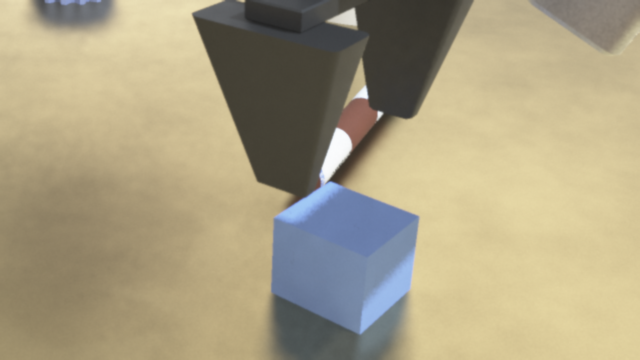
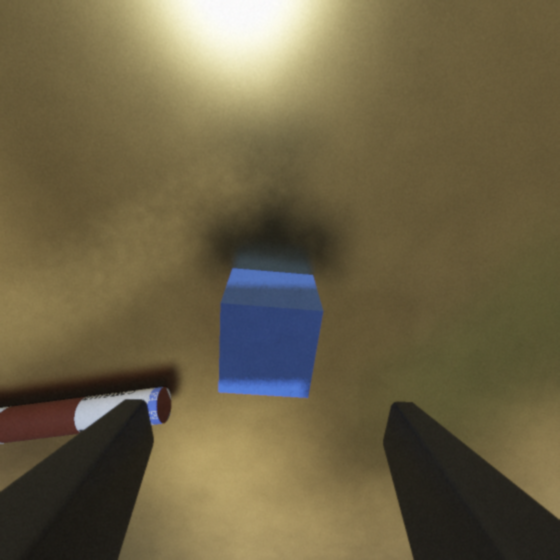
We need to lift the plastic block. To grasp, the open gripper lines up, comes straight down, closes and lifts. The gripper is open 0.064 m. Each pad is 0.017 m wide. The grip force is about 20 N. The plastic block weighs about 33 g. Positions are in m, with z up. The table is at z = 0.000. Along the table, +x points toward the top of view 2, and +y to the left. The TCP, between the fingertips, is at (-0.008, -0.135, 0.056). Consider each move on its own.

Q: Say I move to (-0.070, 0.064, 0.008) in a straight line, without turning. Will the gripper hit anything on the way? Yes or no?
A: Yes

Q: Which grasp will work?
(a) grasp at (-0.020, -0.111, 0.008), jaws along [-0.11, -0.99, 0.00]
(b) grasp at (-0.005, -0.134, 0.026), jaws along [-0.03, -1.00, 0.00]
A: (b)

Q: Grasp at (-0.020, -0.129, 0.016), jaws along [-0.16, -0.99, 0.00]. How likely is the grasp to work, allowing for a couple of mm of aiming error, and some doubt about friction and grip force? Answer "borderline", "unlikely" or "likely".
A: likely

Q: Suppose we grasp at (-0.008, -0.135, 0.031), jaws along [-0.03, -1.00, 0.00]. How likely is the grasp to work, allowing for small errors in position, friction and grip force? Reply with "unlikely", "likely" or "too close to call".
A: too close to call

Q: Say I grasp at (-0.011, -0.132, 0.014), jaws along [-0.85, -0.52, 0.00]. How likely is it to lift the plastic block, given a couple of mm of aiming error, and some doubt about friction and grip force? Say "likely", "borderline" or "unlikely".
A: likely

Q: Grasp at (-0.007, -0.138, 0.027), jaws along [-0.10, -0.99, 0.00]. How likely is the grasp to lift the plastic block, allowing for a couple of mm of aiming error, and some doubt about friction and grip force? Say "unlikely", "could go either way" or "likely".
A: likely

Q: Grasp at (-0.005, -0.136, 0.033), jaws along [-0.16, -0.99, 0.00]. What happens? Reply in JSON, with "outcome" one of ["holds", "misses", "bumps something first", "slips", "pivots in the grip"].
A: {"outcome": "misses"}

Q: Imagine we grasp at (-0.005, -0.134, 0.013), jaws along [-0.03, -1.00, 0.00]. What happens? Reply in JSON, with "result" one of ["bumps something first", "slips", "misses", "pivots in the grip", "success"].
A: {"result": "success"}

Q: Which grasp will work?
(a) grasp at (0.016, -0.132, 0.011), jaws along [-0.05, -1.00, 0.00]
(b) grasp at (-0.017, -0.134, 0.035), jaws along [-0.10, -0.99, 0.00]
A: (a)

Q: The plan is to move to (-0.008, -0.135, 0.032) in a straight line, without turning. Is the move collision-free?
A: Yes.

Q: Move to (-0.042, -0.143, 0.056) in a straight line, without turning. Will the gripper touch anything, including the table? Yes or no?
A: No
